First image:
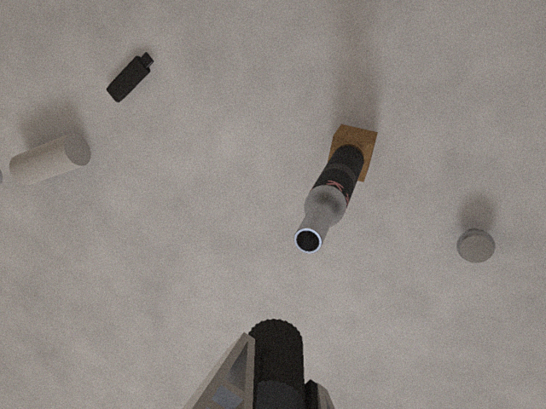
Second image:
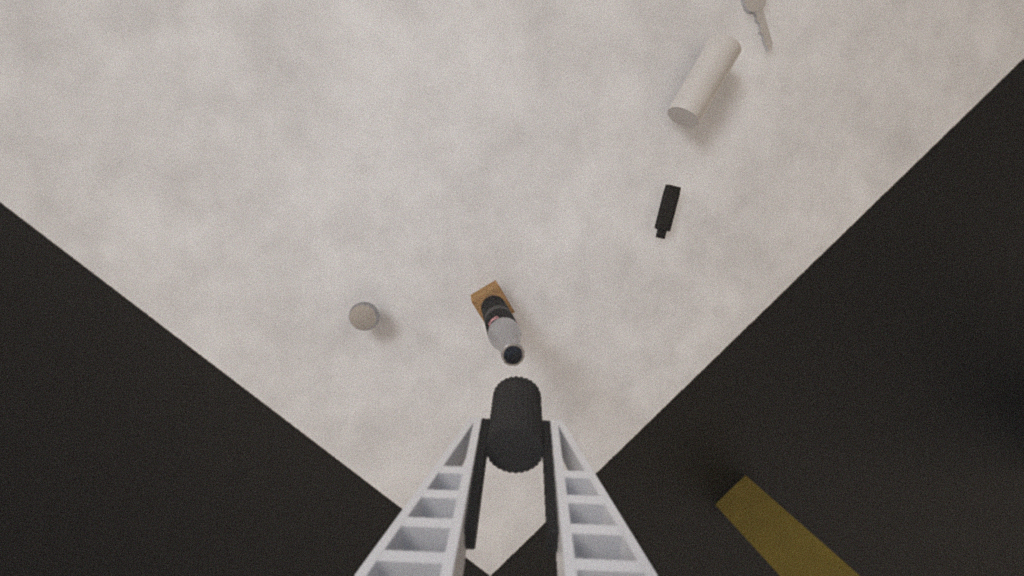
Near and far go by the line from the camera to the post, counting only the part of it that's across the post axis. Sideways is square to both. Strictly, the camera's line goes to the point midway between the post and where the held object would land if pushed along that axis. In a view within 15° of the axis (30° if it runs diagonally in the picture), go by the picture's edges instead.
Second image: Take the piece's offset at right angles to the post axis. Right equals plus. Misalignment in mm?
-4.3 mm

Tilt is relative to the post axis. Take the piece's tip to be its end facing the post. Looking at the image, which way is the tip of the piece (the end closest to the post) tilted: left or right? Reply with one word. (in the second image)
right

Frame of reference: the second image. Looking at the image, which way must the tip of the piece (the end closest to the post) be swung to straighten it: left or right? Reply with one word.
left

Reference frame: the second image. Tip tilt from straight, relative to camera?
8° toward the camera.

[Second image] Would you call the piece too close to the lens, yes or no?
Yes

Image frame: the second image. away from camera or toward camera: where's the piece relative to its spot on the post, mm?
toward camera, 5.2 mm
